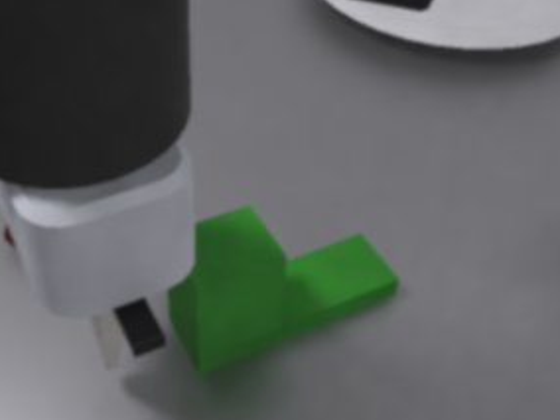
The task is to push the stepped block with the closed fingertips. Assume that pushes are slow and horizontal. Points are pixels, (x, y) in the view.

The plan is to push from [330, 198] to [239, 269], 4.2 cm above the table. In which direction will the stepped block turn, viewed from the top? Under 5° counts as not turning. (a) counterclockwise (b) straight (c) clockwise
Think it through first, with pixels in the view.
In the view, it goes mostly left.
The center of mass is at [248, 288]. Projected to the push's height, it's at [250, 260].
The push's line passes through the center of mass.
Pushing left, through the center of mass, slides it with almost no turn.
Answer: b
